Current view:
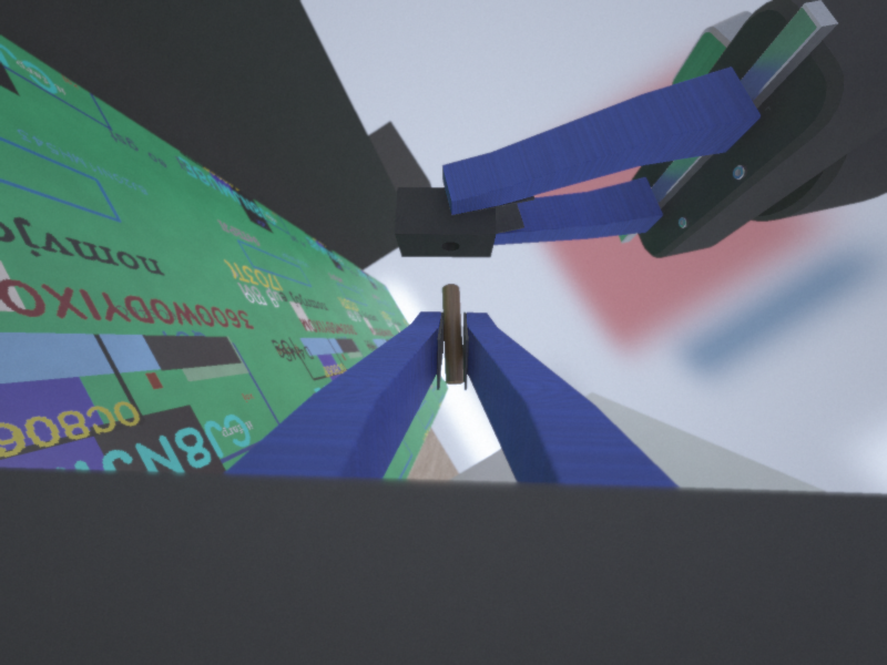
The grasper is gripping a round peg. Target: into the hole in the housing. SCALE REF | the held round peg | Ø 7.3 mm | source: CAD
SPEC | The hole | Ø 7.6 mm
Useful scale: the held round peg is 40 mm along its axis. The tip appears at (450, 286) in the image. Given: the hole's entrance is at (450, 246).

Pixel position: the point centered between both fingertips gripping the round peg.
(453, 332)
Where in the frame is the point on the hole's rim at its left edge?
(441, 246)
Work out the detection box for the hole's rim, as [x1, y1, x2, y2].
[441, 241, 459, 250]
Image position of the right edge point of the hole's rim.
(459, 246)
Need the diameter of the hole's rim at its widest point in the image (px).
18 px
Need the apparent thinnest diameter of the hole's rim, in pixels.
9 px
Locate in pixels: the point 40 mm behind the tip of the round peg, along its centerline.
(454, 384)
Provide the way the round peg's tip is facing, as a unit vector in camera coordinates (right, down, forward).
[-0.04, -0.96, 0.26]
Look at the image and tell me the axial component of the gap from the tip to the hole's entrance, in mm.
16 mm
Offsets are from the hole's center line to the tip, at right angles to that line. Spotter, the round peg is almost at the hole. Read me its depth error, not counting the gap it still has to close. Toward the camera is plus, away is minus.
-5 mm
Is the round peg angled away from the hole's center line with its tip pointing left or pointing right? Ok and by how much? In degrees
Left, 3°
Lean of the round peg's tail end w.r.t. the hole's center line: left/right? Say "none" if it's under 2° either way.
Right
